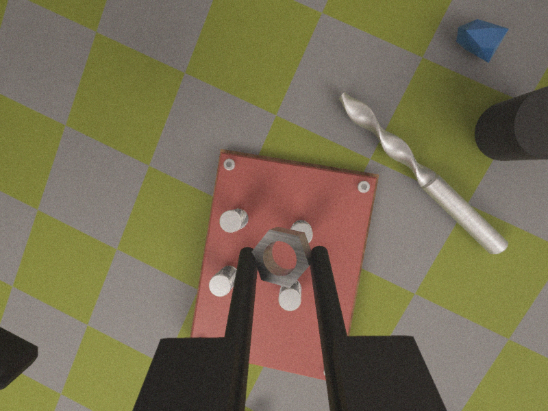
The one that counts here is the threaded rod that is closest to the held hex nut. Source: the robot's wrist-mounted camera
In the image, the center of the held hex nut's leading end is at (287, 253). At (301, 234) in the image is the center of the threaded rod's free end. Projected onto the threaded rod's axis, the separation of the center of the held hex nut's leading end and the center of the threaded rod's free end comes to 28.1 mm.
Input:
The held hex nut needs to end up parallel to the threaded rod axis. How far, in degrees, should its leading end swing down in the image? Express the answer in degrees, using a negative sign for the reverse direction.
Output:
1.1
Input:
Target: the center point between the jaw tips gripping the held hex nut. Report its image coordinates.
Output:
(283, 257)
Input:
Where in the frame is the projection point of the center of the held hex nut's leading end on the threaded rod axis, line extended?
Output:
(301, 245)
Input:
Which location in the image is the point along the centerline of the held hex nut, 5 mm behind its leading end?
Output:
(282, 256)
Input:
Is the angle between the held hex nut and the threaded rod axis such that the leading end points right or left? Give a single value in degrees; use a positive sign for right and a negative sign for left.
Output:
13.5
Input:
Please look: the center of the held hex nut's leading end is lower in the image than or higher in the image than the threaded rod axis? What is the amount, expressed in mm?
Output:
lower, 2.7 mm
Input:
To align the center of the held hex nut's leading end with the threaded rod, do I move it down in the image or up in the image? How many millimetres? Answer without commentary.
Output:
up, 2.7 mm
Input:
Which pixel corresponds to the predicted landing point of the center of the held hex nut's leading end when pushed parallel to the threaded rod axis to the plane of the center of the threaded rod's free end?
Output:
(290, 240)
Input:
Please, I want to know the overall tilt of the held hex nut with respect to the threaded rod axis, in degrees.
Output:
13.5°
